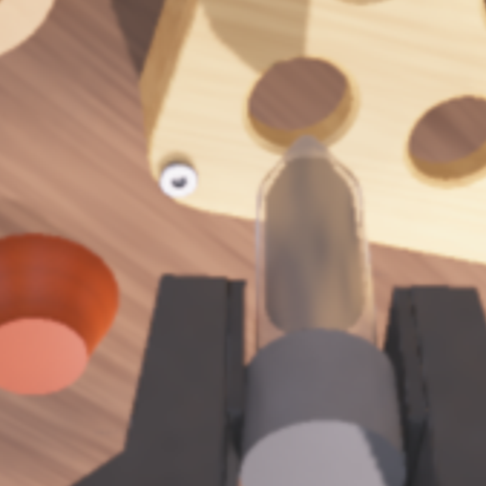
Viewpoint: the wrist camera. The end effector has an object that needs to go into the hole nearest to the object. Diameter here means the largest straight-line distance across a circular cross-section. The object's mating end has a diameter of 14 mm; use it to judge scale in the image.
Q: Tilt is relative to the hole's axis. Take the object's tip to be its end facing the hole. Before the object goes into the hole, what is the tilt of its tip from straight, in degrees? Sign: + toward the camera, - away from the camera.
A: -3°

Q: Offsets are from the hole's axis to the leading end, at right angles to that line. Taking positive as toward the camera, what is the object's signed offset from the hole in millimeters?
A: -2.4 mm

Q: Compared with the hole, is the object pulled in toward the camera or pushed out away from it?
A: Pushed out

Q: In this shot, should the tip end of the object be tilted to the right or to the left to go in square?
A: It should be tilted to the left.

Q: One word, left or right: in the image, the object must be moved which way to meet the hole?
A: right
